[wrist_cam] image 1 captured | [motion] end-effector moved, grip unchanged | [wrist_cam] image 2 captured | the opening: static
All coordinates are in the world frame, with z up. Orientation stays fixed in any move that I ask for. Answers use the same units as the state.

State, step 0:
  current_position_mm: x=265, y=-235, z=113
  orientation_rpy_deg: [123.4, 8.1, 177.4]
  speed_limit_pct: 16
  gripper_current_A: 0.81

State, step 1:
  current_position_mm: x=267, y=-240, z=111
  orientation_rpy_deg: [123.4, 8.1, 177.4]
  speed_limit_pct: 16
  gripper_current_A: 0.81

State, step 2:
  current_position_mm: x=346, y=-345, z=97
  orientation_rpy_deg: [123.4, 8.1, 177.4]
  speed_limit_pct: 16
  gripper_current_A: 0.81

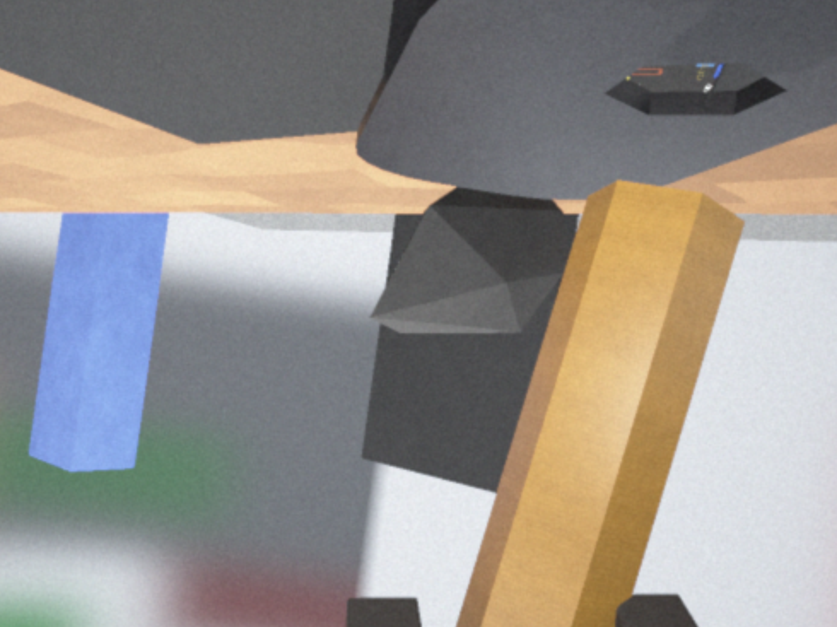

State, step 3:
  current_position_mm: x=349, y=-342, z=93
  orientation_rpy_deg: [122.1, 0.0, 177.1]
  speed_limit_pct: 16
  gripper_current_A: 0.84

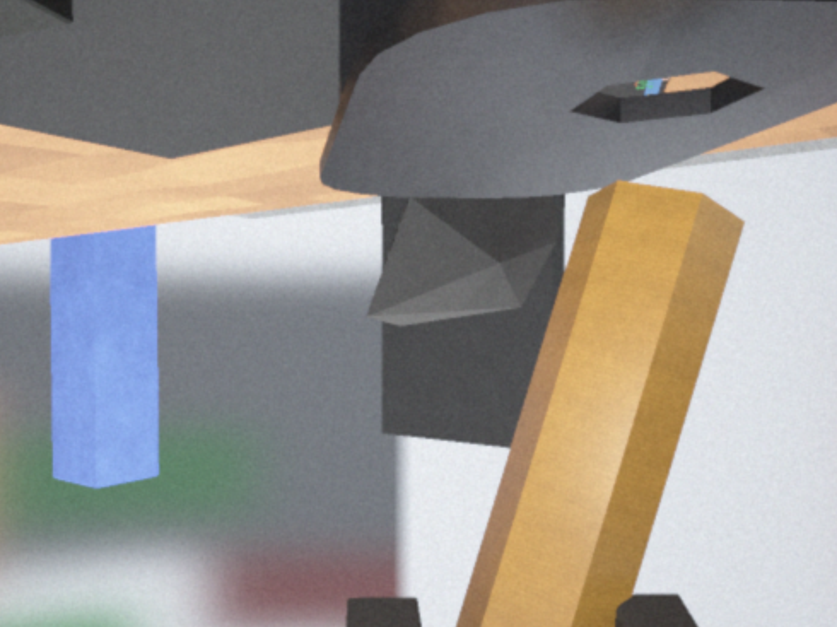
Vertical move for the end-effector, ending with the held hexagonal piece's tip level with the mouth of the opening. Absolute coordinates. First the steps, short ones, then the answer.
Now at x=349, y=-342, z=93
Move by x=0, y=0, z=-8
x: 349 + 0 = 349
y: -342 + 0 = -342
z: 93 - 8 = 85
So: x=349, y=-342, z=85
